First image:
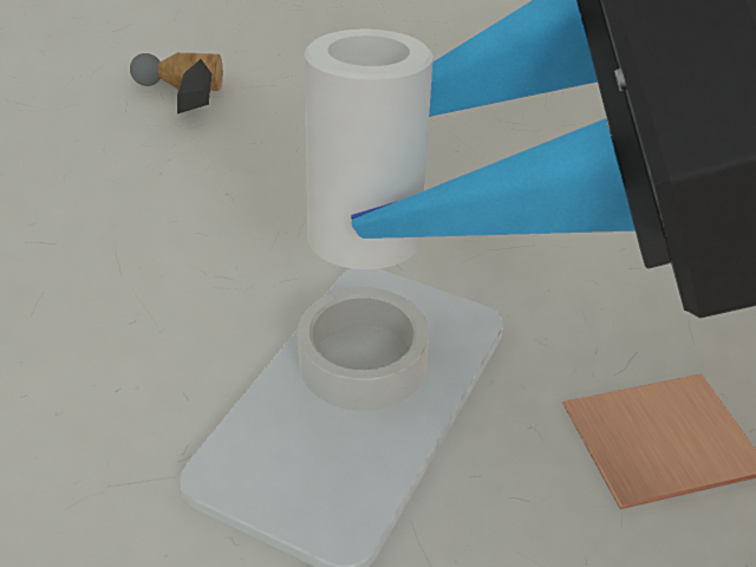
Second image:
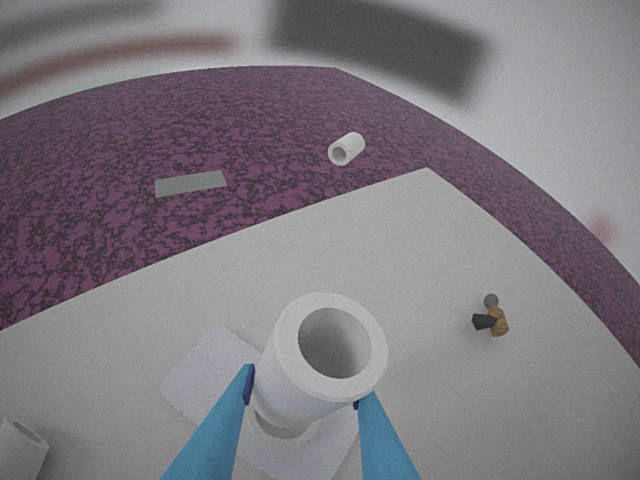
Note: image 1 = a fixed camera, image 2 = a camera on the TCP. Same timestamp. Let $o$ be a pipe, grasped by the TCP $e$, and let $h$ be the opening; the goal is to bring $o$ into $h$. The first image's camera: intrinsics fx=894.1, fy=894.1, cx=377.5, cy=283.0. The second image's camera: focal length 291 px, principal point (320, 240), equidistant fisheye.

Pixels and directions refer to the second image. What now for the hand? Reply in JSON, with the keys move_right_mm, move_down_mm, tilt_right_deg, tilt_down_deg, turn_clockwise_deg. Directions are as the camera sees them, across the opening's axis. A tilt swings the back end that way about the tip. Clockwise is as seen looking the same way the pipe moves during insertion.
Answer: {"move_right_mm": 3.1, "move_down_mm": 0.1, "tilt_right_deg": -6, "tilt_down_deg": -1, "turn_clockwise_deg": 0}
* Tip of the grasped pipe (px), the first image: (364, 237)
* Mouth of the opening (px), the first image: (363, 330)
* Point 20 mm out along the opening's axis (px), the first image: (363, 284)
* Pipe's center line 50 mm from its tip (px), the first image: (368, 76)
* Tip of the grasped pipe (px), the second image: (288, 391)
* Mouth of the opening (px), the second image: (285, 410)
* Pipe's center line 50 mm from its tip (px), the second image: (327, 351)
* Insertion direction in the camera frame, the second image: [-0.21, 0.70, 0.68]
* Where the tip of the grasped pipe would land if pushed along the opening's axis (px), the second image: (279, 410)
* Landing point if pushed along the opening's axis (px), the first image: (363, 337)
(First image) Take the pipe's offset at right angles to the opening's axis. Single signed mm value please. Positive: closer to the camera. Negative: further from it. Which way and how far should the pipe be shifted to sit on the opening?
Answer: -3.1
